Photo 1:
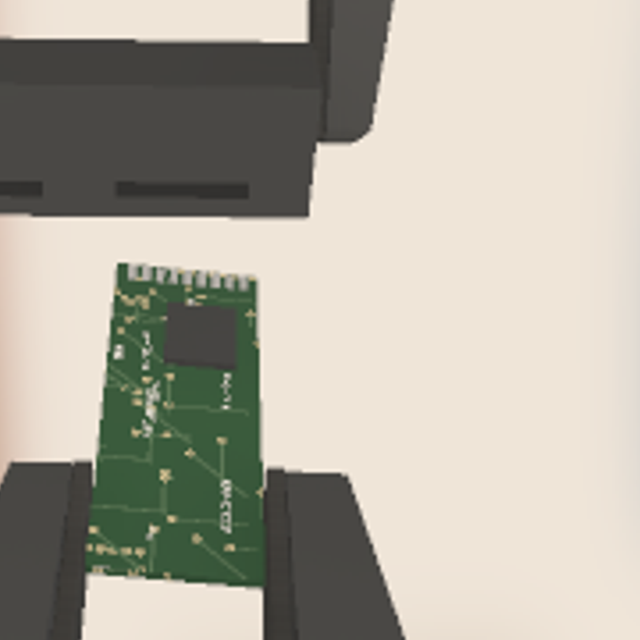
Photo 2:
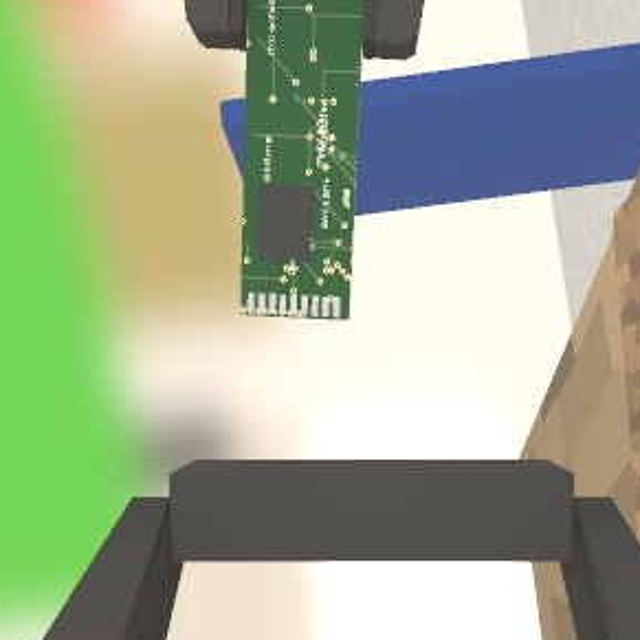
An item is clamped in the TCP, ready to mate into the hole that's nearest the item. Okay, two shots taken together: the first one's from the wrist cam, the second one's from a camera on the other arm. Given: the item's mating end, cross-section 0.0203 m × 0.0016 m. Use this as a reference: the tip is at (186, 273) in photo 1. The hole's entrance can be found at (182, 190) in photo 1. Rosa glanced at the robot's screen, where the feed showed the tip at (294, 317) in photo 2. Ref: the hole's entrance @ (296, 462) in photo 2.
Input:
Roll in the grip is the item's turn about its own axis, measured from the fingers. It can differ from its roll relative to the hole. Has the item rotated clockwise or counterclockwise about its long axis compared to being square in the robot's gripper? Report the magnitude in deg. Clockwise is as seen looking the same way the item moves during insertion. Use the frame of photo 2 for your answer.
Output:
clockwise, 4°
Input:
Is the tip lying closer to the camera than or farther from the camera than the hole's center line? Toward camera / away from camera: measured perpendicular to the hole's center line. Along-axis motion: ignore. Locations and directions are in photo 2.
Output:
closer
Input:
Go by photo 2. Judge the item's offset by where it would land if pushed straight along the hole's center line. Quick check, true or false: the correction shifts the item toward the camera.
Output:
False
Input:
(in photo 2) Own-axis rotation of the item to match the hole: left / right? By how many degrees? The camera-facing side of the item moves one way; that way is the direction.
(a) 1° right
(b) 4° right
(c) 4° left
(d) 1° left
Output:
b
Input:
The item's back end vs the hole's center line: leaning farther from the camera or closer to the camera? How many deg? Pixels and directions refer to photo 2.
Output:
0°
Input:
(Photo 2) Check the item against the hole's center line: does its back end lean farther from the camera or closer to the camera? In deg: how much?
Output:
0°
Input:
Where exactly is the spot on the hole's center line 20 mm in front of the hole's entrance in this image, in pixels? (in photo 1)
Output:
(186, 259)
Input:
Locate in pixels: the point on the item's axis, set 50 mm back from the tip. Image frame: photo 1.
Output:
(177, 511)
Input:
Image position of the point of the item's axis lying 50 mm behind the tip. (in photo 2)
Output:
(305, 23)
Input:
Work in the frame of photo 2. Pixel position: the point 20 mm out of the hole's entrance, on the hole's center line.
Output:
(295, 358)
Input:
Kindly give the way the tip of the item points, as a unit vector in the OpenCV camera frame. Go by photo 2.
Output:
[-0.06, 0.98, 0.20]
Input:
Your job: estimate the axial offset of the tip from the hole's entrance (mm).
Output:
27 mm
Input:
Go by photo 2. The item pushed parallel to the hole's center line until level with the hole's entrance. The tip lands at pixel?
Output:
(297, 463)
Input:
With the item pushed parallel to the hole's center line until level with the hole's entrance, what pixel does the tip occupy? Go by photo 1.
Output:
(180, 176)
